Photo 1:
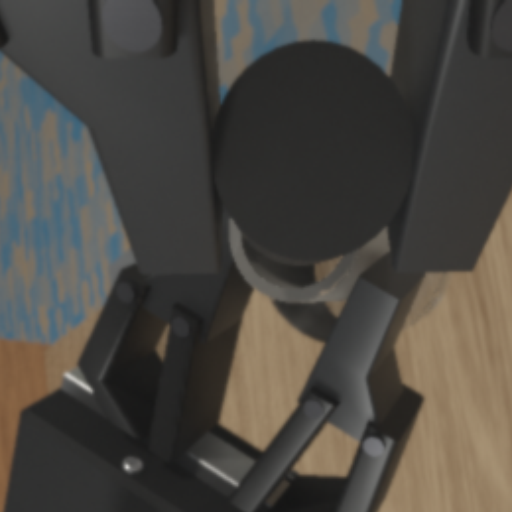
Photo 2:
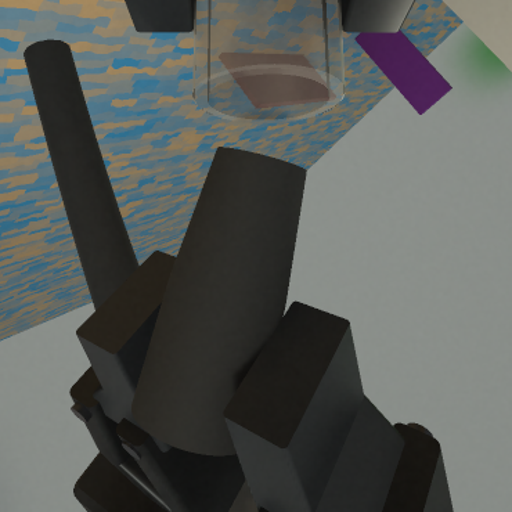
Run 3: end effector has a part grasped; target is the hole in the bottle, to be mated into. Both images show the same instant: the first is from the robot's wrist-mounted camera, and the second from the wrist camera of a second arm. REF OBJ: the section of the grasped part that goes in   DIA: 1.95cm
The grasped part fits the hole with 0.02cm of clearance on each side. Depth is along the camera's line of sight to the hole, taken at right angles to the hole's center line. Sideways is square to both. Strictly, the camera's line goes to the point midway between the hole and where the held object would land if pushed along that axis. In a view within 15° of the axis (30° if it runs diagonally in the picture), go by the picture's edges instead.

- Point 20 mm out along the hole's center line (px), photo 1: (260, 219)

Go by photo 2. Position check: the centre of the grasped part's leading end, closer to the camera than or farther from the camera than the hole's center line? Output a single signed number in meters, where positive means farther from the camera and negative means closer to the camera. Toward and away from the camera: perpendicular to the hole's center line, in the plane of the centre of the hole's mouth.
0.0031
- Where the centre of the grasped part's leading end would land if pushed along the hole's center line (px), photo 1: (306, 216)
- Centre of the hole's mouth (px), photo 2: (268, 99)
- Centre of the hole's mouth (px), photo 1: (293, 230)
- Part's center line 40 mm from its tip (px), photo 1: (310, 161)

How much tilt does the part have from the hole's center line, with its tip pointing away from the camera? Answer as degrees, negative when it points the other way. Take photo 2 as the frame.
-8
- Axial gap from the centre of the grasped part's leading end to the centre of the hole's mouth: 0.0093 m
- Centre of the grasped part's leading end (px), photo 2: (261, 159)
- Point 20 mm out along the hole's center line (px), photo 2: (270, 221)

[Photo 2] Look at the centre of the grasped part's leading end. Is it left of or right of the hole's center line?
Left

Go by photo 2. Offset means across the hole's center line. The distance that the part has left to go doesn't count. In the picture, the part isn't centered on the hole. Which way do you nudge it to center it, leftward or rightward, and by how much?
Rightward, 1.2 mm
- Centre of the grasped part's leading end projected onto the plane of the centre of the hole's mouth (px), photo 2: (261, 106)
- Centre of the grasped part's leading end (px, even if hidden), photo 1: (293, 210)

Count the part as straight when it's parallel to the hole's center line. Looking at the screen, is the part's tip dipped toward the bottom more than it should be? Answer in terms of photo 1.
Yes

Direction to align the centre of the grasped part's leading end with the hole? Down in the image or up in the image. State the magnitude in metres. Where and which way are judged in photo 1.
Down, 0.0030 m

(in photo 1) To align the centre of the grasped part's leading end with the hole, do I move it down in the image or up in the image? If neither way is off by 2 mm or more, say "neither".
Down
